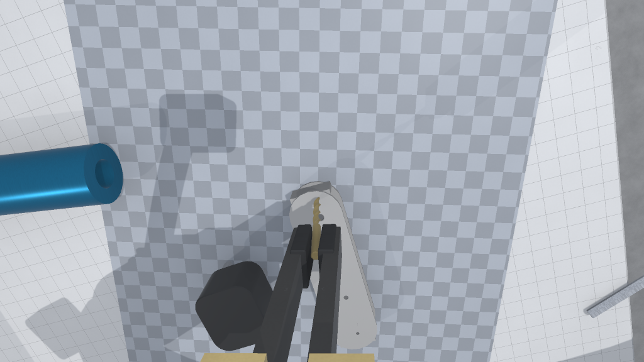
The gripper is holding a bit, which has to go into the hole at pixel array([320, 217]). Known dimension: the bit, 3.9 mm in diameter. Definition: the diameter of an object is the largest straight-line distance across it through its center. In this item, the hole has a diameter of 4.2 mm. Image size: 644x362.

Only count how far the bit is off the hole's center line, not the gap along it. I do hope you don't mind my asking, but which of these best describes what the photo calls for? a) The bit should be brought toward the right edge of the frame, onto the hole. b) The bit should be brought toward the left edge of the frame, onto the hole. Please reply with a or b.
a
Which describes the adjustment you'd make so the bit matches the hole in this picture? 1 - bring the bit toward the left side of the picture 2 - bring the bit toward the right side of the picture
2
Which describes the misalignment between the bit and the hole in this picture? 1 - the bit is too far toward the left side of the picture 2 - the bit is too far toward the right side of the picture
1
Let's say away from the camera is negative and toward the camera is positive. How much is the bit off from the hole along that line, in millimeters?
+11.0 mm
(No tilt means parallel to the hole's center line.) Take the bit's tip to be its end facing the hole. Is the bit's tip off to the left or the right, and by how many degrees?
The left, 3°
